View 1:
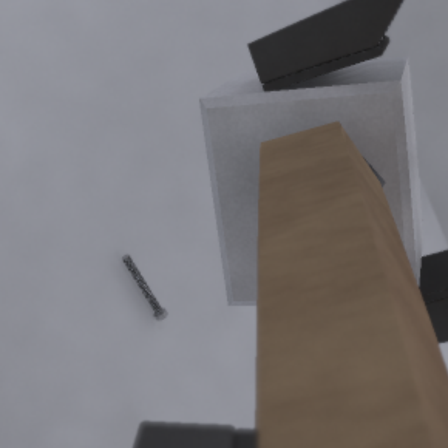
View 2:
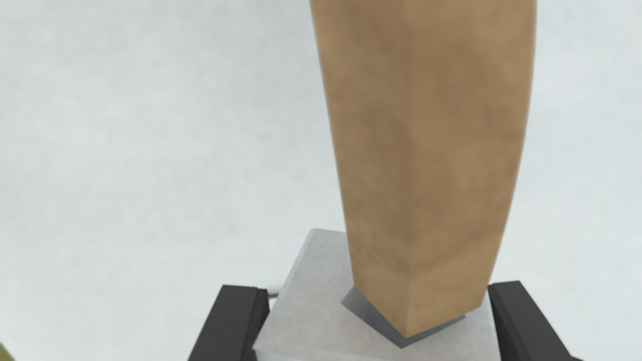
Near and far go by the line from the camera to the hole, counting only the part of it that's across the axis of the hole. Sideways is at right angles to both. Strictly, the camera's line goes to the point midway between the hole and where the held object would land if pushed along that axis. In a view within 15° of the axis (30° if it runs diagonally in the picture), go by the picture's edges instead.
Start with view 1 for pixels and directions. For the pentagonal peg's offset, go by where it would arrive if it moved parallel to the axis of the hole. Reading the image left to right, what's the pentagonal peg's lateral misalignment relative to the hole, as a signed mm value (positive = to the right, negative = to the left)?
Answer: -1 mm
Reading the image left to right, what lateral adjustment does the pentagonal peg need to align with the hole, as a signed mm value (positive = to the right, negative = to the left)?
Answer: +1 mm
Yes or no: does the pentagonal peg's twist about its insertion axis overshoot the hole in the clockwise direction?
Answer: Yes
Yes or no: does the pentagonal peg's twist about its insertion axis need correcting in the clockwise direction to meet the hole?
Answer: No
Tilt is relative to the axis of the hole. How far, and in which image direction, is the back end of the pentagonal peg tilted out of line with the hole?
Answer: 13.3° to the right
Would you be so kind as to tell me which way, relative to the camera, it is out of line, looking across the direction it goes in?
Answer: Toward the camera
